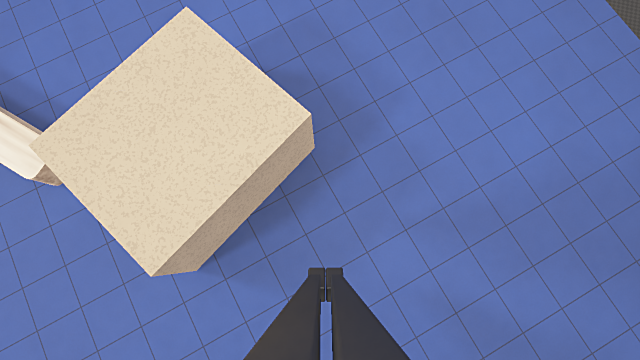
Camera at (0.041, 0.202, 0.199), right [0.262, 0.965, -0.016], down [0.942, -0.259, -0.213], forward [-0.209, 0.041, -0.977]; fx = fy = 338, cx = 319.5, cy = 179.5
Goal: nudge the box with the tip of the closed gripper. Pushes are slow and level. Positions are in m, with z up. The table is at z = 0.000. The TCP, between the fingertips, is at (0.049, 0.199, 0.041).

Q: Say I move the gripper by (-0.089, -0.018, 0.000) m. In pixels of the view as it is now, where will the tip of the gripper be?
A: (243, 106)

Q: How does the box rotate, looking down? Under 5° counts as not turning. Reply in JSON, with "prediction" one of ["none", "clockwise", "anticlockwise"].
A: {"prediction": "anticlockwise"}

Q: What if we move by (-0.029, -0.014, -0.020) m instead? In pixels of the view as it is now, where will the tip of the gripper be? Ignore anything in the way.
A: (285, 222)

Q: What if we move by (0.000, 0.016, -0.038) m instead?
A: (353, 262)

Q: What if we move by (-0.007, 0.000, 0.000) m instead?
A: (321, 258)

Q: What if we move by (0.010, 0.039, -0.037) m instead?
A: (397, 269)

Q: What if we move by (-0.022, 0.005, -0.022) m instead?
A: (323, 227)

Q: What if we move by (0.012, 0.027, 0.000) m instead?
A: (391, 284)
